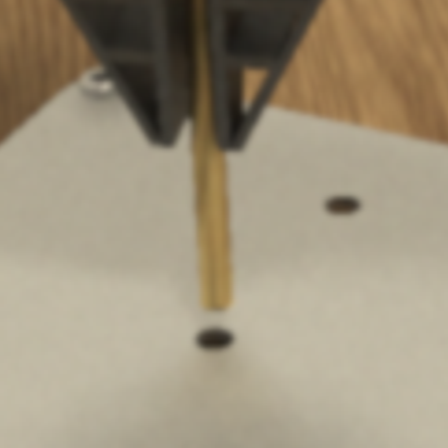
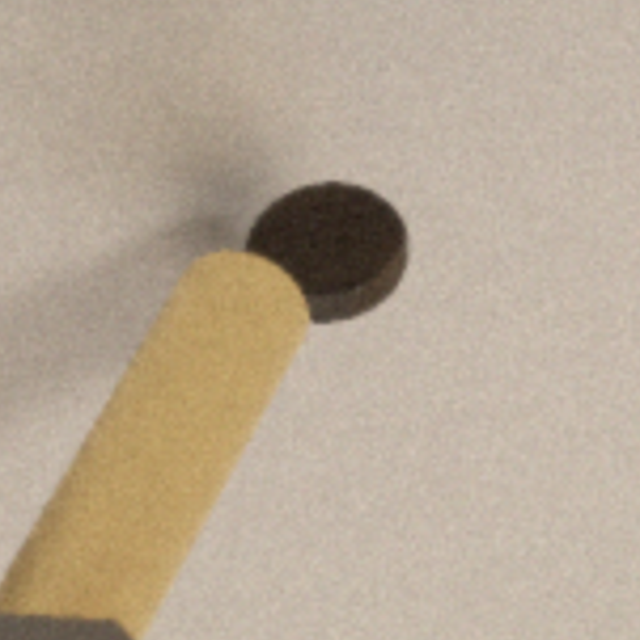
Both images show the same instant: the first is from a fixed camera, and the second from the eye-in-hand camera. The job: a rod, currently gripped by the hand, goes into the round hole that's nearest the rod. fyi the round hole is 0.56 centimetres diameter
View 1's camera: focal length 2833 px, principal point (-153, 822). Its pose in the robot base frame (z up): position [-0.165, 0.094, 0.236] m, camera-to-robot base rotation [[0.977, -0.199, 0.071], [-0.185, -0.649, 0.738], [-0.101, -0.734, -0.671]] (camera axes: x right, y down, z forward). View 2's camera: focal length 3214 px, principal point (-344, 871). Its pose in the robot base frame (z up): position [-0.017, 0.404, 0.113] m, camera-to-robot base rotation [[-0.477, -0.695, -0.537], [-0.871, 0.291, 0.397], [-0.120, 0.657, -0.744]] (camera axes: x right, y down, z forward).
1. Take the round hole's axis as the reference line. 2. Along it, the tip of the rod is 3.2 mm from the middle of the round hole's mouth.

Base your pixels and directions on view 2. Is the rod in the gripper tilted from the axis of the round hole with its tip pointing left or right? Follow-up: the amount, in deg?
right, 19°
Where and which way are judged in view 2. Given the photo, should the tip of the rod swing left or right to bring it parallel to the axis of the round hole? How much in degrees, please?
left, 19°
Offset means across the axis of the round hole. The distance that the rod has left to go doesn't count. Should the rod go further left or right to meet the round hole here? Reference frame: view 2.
right
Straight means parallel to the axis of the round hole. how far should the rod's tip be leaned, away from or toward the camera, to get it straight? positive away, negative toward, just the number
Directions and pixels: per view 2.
+4°
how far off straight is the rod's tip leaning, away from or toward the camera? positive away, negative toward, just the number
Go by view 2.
-4°
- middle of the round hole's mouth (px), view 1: (214, 338)
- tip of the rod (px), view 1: (217, 308)
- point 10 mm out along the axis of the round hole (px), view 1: (213, 277)
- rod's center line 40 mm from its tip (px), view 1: (201, 16)
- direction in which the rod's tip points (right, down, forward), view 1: [0.11, 0.92, 0.38]
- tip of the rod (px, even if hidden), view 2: (247, 299)
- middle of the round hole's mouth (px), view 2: (326, 253)
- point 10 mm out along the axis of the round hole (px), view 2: (337, 412)
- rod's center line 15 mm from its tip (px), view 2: (92, 573)
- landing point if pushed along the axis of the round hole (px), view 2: (245, 251)
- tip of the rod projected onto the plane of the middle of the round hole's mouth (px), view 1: (217, 328)
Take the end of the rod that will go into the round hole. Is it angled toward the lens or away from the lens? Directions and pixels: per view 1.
Toward the lens
